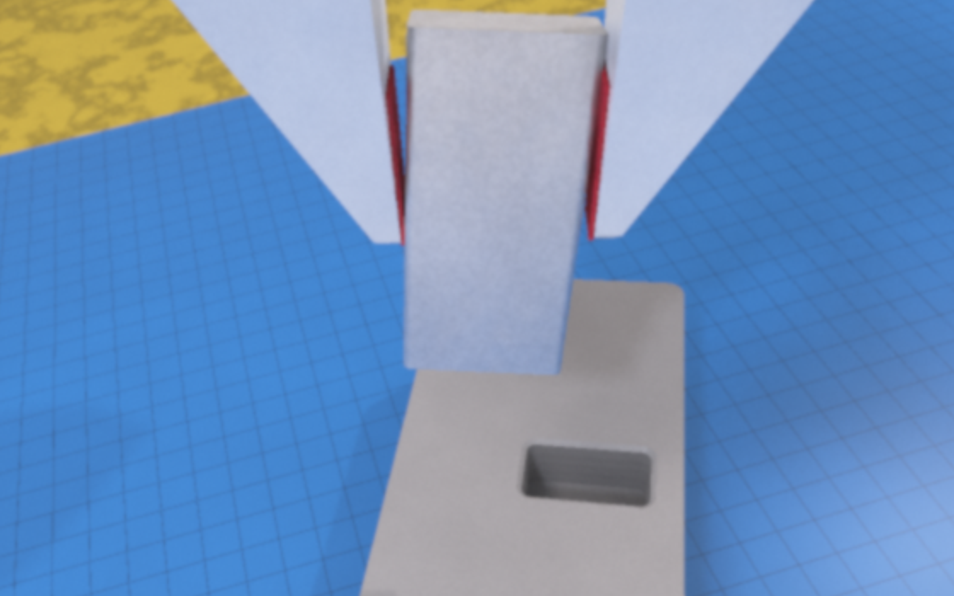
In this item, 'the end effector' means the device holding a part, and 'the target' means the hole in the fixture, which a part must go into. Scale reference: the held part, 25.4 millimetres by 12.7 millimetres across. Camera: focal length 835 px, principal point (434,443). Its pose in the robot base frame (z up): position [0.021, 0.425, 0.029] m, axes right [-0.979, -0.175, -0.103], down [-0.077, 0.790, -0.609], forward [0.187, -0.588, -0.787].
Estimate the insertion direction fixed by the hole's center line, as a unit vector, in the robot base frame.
[0.00, 0.00, -1.00]

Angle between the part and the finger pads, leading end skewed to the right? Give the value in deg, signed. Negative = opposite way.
-5

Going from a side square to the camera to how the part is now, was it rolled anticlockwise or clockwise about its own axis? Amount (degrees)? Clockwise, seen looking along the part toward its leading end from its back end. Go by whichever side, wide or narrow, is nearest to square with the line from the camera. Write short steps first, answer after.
Across its leading end, its midline runs from (405,348) to (558,355)
Square to the camera, that would run from (405,346) to (558,357)
So it's rolled about 3° anticlockwise
Answer: Anticlockwise, 3 degrees

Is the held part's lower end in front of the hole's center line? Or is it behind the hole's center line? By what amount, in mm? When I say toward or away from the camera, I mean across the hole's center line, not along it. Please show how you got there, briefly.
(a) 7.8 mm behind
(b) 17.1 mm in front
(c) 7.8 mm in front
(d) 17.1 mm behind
Leading end at (481,351), hole at (586,471)
Gap along the axis ≈ 45.1 mm
Pushed straight in, it lands at (494,502)
Its miss has a component of 30.7 px toward the viewer
Scale that way ≈ 3.92 px/mm
Offset = 30.7 / 3.92 = 7.8 mm
Answer: c

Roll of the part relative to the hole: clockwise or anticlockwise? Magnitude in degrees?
Anticlockwise, 9 degrees

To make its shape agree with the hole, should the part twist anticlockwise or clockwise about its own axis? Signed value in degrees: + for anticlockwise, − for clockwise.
-9

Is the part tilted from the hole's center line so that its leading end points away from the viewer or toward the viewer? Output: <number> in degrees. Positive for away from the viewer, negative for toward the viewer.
-16

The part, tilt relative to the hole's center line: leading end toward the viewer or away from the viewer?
Toward

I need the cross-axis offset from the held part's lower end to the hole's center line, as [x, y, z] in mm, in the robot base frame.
[-18.4, -9.8, 0.0]

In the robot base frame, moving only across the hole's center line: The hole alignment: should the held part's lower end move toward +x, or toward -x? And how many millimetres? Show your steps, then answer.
Move to the right ≈ 19.3 mm, along [-0.99, -0.10, 0.00]
Move away from the viewer ≈ 7.8 mm, along [0.10, -0.99, 0.00]
x: 19.3 × -0.99 + 7.8 × 0.1 = -18.3 mm
Answer: -x, 18.3 mm

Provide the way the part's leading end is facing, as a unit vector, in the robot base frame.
[0.08, 0.29, -0.95]

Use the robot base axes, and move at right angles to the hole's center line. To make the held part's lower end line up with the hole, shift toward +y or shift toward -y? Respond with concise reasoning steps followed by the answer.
Move to the right ≈ 19.3 mm, along [-0.99, -0.10, 0.00]
Move away from the viewer ≈ 7.8 mm, along [0.10, -0.99, 0.00]
y: 19.3 × -0.1 + 7.8 × -0.99 = -9.7 mm
Answer: -y
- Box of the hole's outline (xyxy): [520, 440, 652, 504]
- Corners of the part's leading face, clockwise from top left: (407,330), (555,336), (561,375), (403,368)
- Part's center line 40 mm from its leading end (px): (500,100)
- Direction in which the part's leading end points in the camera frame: [-0.03, 0.80, 0.60]
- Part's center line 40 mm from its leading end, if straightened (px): (463,136)
